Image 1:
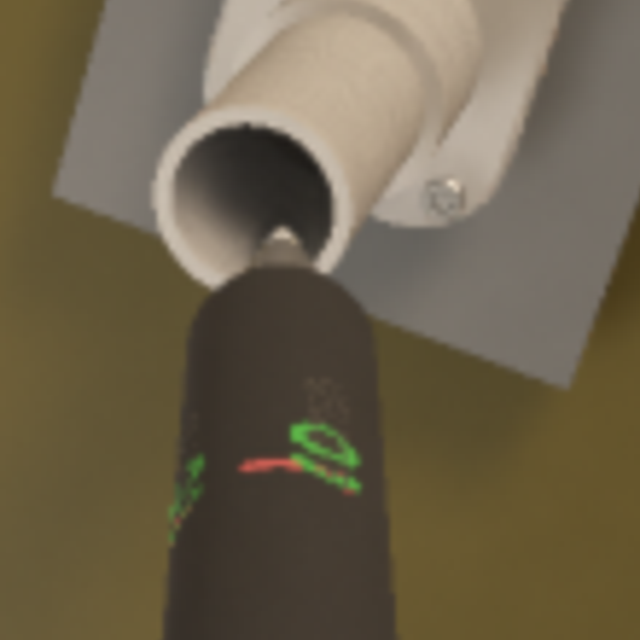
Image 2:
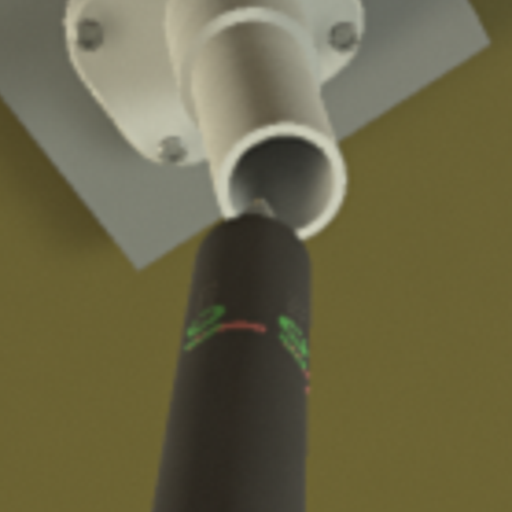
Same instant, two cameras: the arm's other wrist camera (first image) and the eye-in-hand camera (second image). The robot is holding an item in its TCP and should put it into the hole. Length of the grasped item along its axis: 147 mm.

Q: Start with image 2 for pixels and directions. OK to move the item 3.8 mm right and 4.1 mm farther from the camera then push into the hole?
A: Not yet. Tilt the item's tail end 7 degrees right and 13 degrees farther from the camera, pivoting on its leading end. Then make that move, and slide it straight in.
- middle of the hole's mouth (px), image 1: [252, 204]
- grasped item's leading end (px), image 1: [281, 236]
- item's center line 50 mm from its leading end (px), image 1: [280, 476]
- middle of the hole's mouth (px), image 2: [281, 185]
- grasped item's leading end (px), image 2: [259, 203]
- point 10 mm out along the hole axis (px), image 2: [291, 219]
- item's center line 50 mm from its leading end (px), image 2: [245, 341]
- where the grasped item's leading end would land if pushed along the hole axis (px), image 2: [250, 168]
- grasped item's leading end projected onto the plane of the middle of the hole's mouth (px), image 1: [308, 200]
